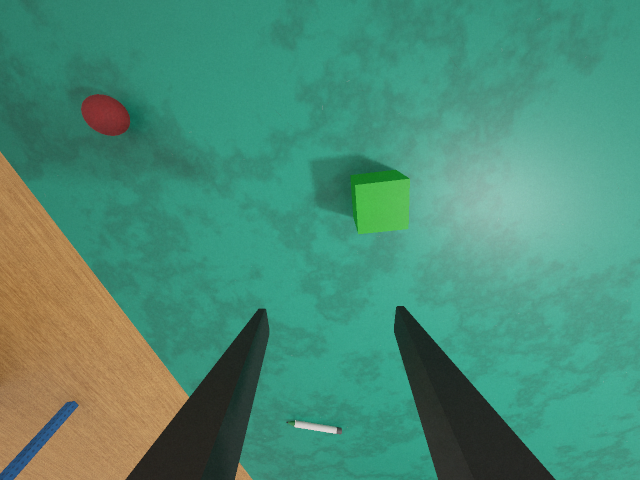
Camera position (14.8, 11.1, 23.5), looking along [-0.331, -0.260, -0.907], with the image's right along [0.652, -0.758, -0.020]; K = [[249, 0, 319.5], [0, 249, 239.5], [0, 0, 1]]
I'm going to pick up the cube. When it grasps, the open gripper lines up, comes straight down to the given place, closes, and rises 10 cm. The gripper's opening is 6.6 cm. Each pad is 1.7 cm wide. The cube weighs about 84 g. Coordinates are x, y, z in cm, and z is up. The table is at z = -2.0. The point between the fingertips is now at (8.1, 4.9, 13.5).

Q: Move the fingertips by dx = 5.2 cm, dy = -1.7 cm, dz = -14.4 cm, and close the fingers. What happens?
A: It's held firmly, and lifts cleanly.

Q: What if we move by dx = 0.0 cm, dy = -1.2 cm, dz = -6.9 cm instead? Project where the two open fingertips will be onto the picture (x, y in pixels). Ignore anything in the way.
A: (298, 265) and (383, 263)

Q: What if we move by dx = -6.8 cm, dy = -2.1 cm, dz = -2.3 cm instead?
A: (243, 365) and (335, 364)

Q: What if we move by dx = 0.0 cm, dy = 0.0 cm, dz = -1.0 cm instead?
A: (271, 306) and (390, 304)

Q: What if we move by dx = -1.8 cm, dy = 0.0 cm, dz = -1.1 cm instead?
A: (254, 323) and (366, 322)
